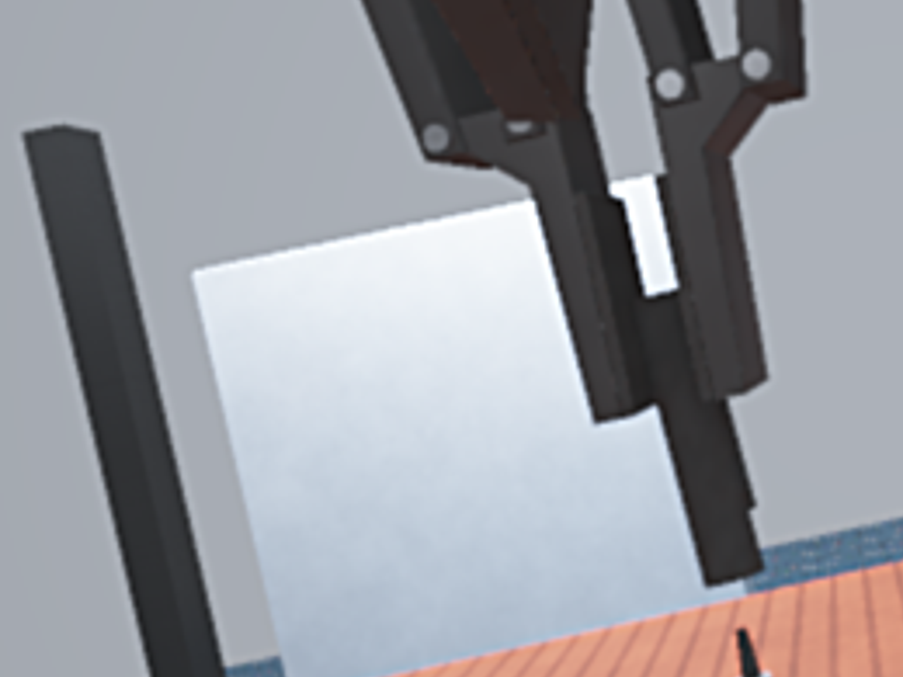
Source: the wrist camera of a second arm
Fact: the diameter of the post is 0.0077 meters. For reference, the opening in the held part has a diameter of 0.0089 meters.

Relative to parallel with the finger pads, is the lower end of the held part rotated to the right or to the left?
Right
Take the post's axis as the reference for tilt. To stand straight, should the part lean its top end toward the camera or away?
toward
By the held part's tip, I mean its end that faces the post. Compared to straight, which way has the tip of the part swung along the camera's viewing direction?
Toward the camera
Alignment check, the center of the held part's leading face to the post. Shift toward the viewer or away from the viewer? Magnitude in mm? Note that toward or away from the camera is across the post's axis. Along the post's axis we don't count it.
Hard to tell from this view: somewhere between 4.0 mm toward and 7.0 mm away. A closer look or another angle would help.
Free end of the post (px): [741, 628]
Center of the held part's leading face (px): [735, 578]
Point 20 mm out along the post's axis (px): [717, 520]
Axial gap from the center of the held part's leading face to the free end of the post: 8.7 mm
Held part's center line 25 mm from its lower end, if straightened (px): [705, 443]
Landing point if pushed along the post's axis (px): [745, 625]
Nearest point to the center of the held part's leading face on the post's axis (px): [730, 581]
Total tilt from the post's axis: 6°
